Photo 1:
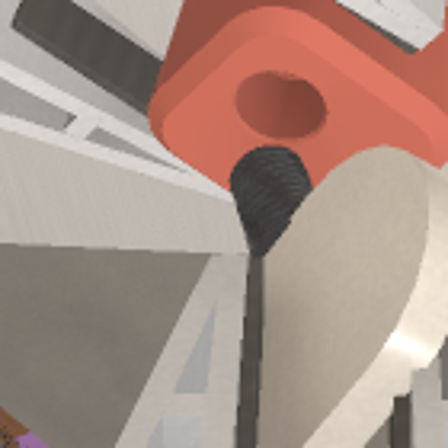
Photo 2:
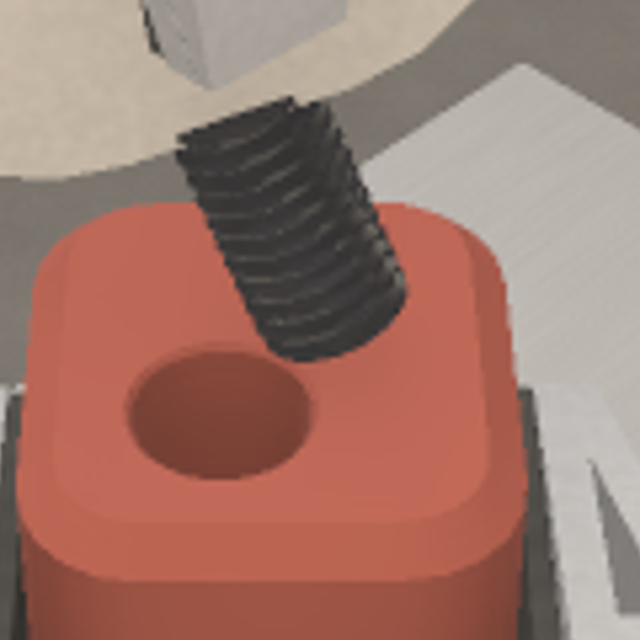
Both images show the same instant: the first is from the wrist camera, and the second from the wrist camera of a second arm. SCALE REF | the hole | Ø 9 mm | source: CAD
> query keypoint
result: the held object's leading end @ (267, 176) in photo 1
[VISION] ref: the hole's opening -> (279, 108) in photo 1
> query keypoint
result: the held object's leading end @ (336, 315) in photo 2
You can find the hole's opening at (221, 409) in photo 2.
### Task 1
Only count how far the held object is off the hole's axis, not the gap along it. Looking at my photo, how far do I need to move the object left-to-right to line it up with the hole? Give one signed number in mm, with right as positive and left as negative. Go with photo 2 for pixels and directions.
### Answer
-6 mm
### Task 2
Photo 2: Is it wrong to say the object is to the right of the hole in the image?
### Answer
No
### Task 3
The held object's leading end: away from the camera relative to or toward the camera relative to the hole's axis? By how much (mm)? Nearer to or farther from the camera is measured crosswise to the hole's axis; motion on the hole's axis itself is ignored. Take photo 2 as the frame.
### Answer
Away, 4 mm
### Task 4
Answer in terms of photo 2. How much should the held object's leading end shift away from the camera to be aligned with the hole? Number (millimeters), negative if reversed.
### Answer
-4
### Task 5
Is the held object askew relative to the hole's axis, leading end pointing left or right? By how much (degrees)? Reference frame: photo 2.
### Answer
Right, 21 deg
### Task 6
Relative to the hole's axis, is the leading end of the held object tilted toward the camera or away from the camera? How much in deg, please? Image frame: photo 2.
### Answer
Toward, 9 deg
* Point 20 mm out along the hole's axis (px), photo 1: (242, 254)
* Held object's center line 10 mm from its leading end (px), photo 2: (262, 153)
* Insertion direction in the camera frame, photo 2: [0.02, 0.79, 0.61]
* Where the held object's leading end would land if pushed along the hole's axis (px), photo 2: (336, 357)
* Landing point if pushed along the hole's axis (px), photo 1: (272, 157)
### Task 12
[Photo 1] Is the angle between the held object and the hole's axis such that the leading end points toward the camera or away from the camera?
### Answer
Away
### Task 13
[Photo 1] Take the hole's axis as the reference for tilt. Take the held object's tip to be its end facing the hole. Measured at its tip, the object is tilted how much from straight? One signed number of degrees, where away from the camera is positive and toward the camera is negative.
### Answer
+15°
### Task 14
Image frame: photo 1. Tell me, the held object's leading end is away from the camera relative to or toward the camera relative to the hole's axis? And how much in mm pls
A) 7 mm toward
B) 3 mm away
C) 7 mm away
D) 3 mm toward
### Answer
C
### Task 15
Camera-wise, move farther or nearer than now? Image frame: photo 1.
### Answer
Nearer
